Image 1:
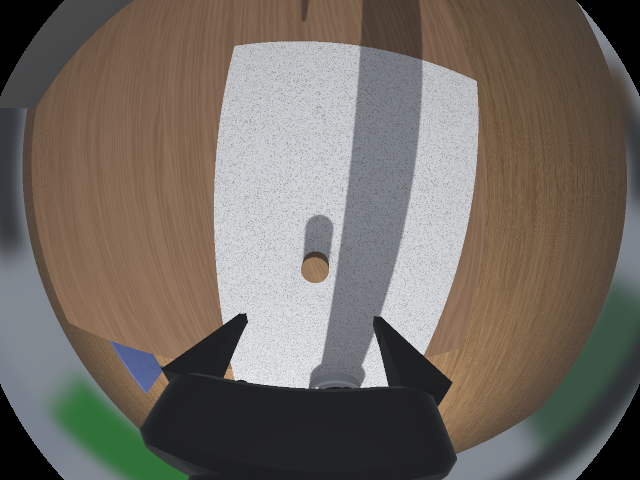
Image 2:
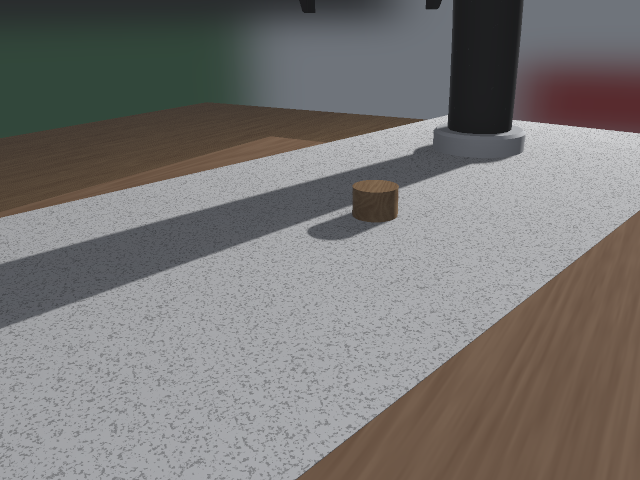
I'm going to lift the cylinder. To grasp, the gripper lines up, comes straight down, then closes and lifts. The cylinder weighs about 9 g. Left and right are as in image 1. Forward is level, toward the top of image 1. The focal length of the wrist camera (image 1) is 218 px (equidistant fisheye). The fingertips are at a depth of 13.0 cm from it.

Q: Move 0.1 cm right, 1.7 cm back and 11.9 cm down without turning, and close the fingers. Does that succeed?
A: Yes.
